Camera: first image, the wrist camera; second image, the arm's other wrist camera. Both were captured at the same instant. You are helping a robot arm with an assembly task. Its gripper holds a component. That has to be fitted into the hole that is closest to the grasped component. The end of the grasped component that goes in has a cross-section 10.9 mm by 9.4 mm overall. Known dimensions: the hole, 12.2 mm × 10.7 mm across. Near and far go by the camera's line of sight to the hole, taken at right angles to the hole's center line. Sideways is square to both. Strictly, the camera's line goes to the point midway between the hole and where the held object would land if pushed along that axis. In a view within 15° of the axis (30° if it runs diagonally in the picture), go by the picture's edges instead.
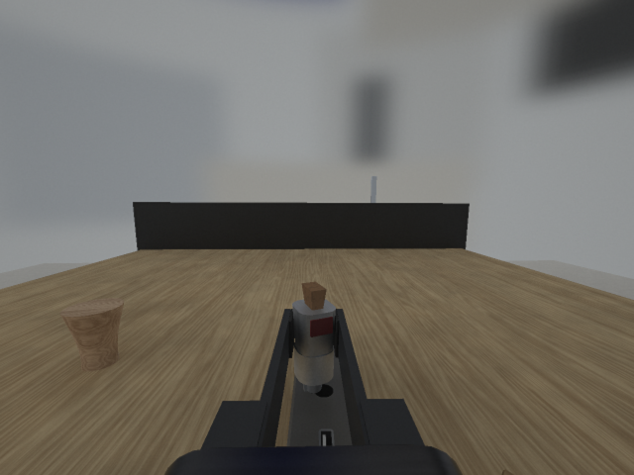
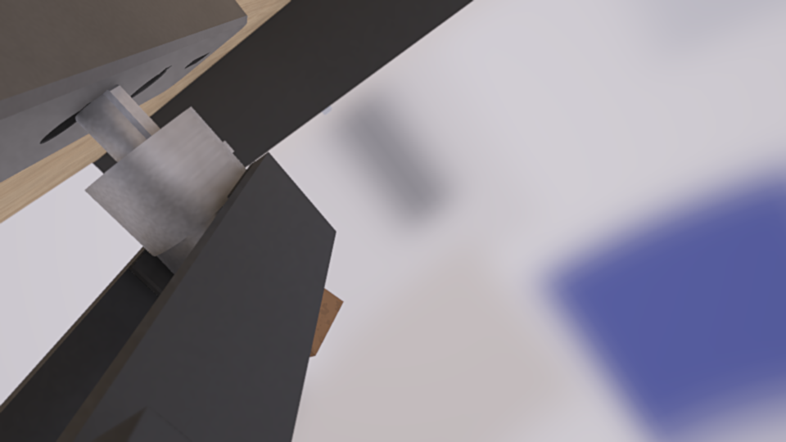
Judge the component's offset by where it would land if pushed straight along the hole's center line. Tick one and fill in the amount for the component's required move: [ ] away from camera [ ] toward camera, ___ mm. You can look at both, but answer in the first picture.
Toward camera, 2 mm
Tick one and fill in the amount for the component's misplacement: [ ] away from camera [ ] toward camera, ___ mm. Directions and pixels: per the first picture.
Away from camera, 2 mm
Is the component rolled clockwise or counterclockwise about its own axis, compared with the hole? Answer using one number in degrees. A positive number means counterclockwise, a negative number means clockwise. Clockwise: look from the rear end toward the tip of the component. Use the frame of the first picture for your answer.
21.9
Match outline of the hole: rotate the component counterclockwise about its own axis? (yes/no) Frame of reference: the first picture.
no
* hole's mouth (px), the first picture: x=323, y=390
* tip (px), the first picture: x=313, y=387
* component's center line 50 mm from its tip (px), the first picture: x=313, y=305
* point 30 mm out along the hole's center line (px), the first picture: x=324, y=341
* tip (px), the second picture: x=96, y=102
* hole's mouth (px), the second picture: x=67, y=123
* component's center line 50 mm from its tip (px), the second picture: x=283, y=296
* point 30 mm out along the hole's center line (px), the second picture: x=190, y=246
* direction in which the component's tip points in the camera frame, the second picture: [-0.58, -0.73, -0.36]
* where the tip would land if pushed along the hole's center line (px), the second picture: x=96, y=101
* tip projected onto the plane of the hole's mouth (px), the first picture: x=313, y=388
